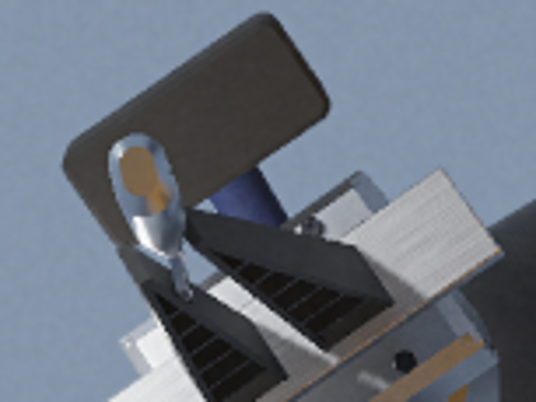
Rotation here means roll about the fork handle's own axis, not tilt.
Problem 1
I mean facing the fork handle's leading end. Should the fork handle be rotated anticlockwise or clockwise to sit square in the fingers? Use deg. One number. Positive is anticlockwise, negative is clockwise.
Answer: 21
